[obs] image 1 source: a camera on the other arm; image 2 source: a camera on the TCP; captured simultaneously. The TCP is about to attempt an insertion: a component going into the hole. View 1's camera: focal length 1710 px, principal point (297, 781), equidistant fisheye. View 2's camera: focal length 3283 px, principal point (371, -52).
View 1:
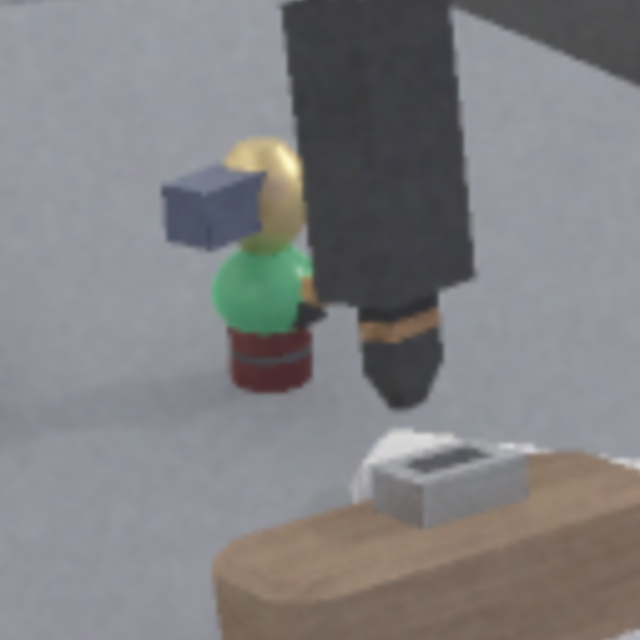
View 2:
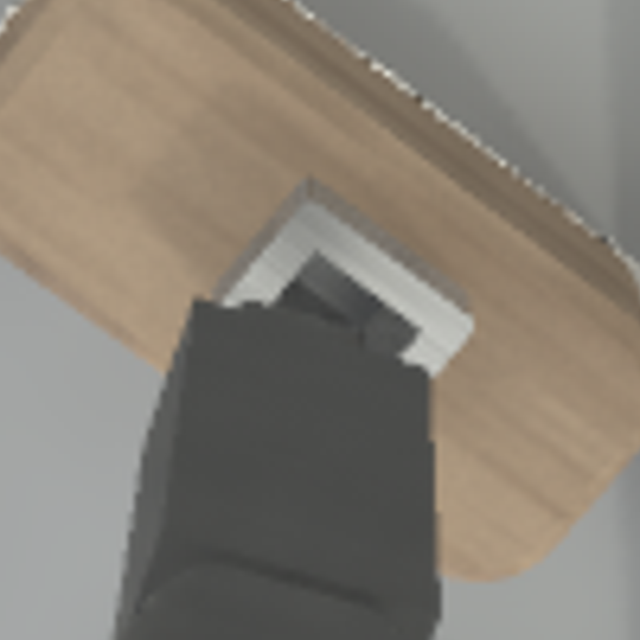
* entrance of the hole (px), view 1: (446, 459)
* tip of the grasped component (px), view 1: (407, 406)
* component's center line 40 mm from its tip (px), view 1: (370, 44)
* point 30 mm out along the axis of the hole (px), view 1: (415, 196)
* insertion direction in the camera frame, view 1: [0.13, 0.89, 0.44]
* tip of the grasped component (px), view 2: (291, 325)
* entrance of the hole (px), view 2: (341, 323)
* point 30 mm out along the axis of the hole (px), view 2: (351, 500)
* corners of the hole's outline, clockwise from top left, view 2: (315, 250), (422, 330), (367, 396), (260, 316)
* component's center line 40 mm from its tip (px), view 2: (274, 609)
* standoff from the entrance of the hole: 7.2 mm
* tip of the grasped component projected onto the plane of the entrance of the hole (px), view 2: (290, 288)
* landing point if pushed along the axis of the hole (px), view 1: (415, 468)
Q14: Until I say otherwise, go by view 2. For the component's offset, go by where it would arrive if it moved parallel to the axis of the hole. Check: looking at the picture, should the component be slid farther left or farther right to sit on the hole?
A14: Farther right
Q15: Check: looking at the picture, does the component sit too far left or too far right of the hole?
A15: Too far left
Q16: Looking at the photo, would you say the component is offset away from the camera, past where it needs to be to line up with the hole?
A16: No
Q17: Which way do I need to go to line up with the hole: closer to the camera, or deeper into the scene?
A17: Deeper into the scene.
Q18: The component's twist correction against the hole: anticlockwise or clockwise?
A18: The twist correction is clockwise.
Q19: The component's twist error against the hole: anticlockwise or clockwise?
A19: The twist error is anticlockwise.
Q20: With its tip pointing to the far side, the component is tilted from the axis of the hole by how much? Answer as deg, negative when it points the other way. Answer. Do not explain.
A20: -2
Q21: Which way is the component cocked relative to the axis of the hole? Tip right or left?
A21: right
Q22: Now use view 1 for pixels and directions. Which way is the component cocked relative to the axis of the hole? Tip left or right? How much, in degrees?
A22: left, 1°
